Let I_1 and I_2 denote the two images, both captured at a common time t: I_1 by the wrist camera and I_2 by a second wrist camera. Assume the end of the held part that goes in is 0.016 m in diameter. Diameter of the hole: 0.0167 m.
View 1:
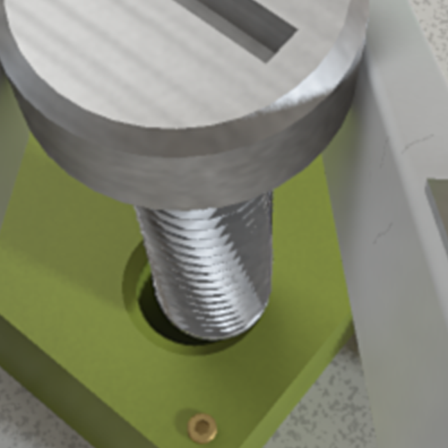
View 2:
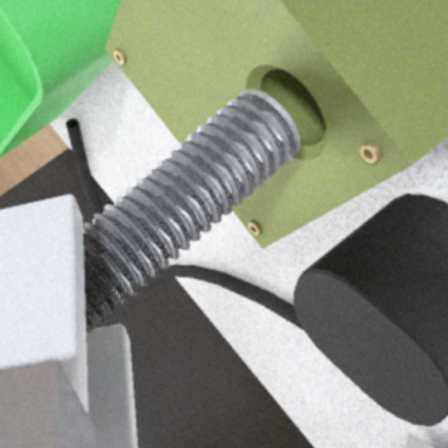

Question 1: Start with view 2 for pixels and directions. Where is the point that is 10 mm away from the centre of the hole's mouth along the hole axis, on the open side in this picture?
[245, 143]
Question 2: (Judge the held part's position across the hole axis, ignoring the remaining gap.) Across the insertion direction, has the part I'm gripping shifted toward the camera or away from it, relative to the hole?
It has shifted toward the camera.
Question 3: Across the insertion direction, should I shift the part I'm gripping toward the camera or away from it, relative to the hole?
I should shift it away from the camera.
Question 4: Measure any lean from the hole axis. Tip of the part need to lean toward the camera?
No
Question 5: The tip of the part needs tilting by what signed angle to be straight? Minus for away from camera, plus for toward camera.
-4°
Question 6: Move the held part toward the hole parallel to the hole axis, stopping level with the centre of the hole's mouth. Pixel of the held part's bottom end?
[291, 106]
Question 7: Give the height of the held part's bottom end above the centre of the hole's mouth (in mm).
5 mm
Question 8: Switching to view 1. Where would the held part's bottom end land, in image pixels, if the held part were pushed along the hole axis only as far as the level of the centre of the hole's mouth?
[212, 299]
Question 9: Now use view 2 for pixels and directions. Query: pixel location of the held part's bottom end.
[270, 122]
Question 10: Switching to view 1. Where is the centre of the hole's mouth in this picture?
[195, 285]
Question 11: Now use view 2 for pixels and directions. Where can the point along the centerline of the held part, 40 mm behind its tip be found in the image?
[108, 261]
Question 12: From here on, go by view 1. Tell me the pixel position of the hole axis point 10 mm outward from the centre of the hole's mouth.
[198, 260]
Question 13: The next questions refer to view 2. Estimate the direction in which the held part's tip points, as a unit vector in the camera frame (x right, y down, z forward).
[0.76, -0.65, 0.10]
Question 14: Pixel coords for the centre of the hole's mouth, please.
[284, 113]
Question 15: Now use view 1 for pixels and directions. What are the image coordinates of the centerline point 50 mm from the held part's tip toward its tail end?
[193, 106]
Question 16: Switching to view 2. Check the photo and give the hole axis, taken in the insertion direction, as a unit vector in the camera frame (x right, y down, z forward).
[0.79, -0.59, 0.17]
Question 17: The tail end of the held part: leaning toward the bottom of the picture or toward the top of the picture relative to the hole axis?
down
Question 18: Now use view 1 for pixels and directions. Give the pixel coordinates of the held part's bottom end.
[214, 286]
